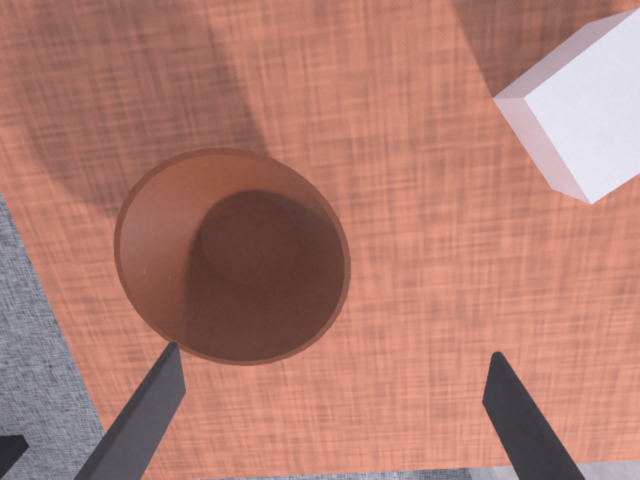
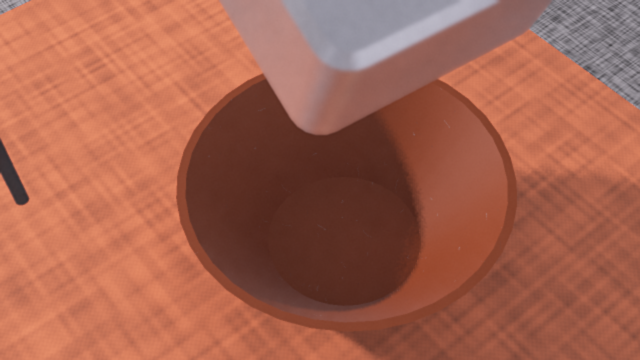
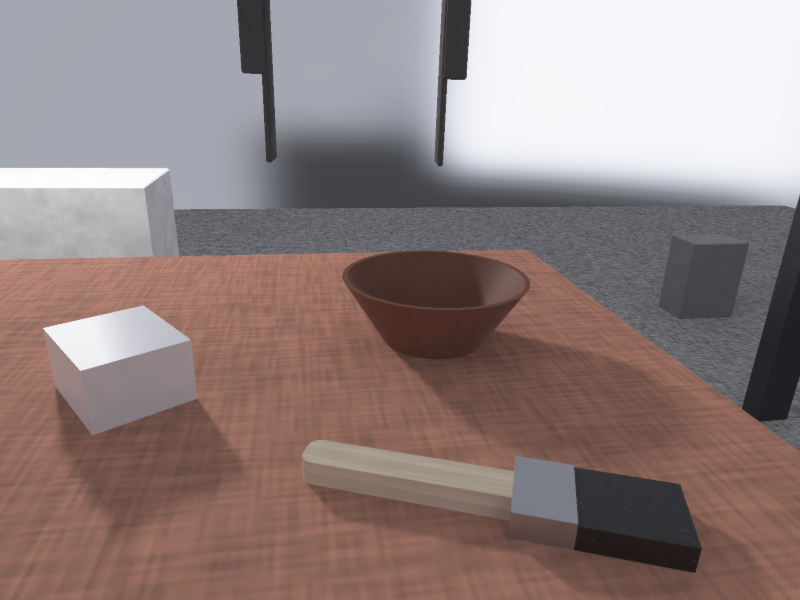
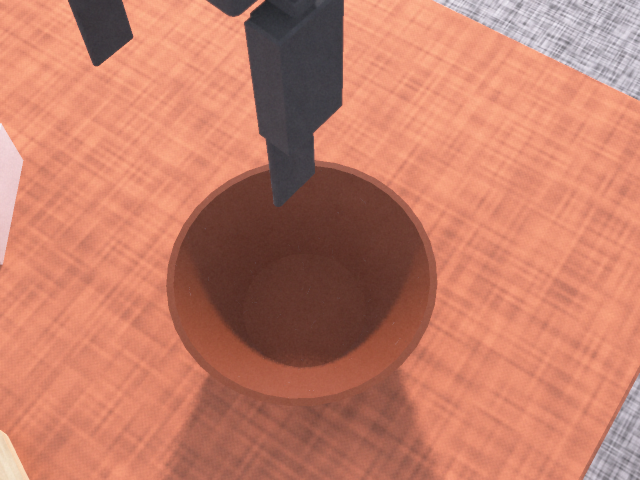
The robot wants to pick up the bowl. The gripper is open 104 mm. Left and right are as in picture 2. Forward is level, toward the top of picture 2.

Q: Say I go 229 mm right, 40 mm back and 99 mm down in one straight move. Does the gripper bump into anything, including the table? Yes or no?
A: No
